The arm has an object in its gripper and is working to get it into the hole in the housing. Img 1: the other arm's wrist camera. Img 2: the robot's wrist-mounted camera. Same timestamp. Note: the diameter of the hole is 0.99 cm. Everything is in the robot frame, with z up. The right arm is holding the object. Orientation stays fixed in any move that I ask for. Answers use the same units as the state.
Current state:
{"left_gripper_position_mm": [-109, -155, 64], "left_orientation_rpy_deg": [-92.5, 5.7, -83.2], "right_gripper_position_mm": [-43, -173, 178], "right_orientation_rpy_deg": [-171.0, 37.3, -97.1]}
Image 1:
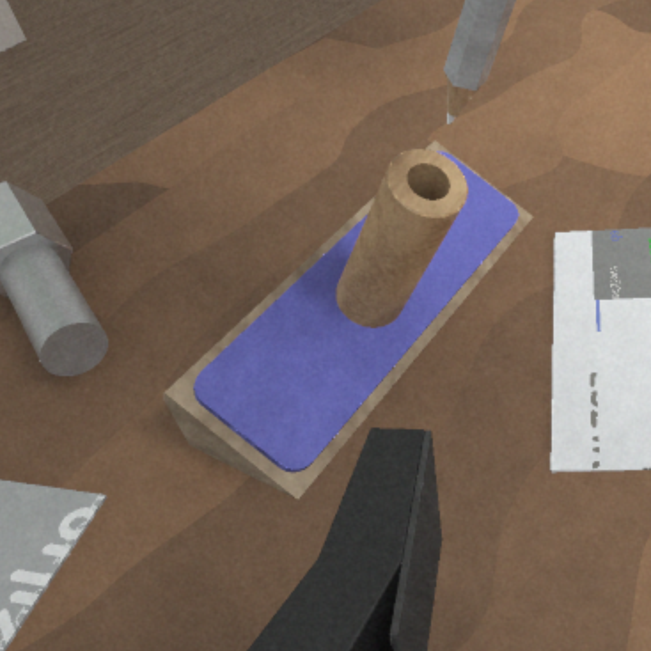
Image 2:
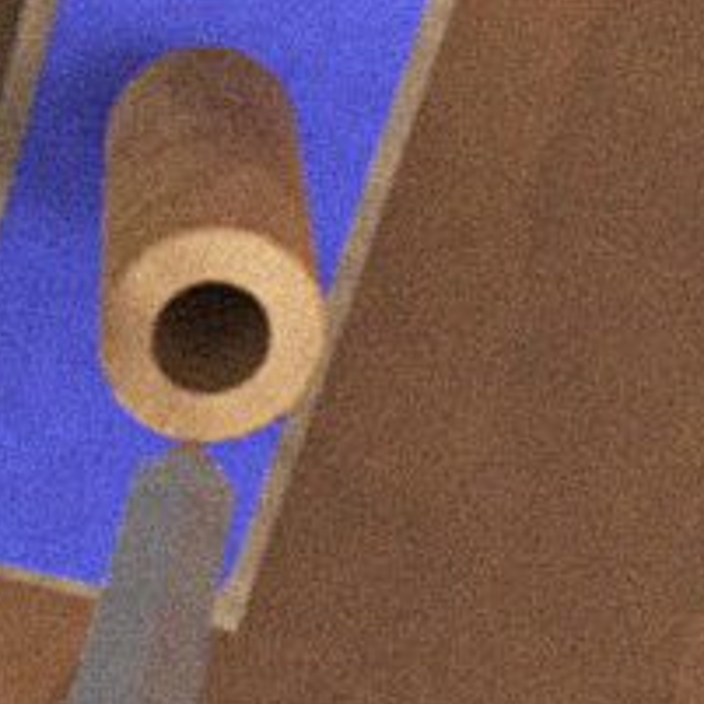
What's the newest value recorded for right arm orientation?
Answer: [-171.0, 37.3, -97.1]
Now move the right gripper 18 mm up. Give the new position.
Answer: [-43, -173, 196]
